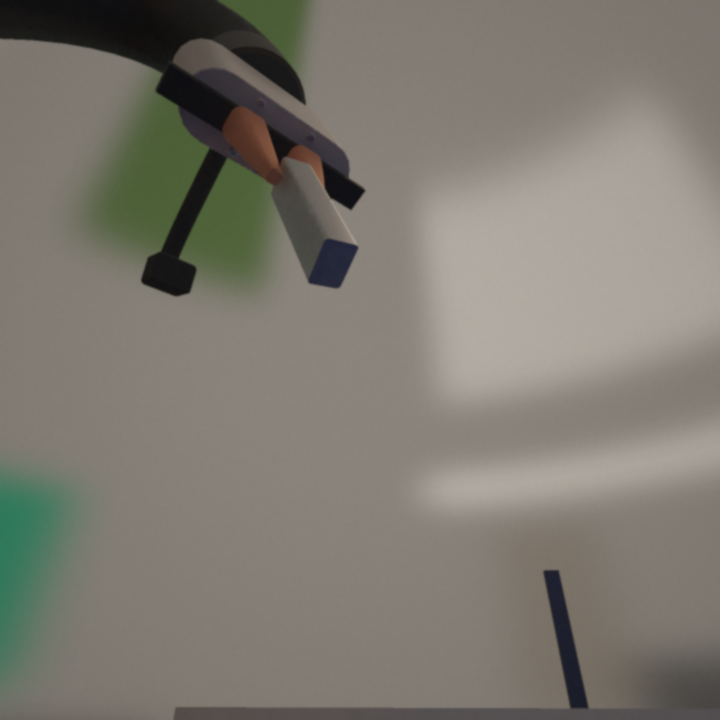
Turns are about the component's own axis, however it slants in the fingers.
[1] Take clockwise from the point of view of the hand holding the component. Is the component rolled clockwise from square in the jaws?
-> yes
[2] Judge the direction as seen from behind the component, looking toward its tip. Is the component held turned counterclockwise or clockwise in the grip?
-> clockwise
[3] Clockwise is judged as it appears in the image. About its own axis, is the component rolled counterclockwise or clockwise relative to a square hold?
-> counterclockwise
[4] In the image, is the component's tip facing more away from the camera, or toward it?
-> toward
